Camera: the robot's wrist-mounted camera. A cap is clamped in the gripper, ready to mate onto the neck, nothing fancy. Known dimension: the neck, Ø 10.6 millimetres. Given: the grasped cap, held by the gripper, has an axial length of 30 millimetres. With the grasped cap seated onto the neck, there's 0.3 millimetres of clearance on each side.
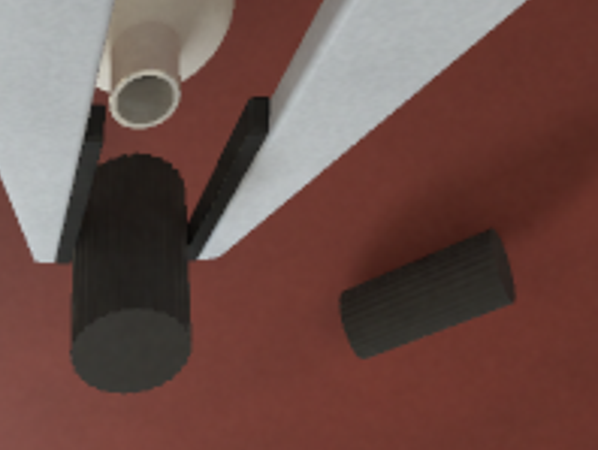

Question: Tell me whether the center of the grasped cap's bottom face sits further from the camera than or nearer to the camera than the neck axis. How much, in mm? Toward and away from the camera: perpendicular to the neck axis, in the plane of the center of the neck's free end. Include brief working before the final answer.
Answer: Leading end at (129, 201), neck at (144, 100)
Gap along the axis ≈ 17.4 mm
Pushed straight on, it lands at (130, 115)
Its miss has a component of 13.2 px further from the camera
Scale that way ≈ 5.5 px/mm
Offset = 13.2 / 5.5 = 2.4 mm
Final answer: 2.4 mm further

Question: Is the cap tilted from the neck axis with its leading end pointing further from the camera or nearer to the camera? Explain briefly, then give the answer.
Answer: If it were straight, the cap would be seen about 45° from end-on
It's seen about 39° from end-on
Its rear end leans 45 - 39 = 6° nearer to the camera, so its leading end points further from the camera
Final answer: further
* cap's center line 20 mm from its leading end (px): (129, 298)
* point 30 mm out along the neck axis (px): (144, 253)
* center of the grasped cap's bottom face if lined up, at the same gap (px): (144, 186)
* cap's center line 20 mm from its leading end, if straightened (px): (128, 307)
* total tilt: 5°
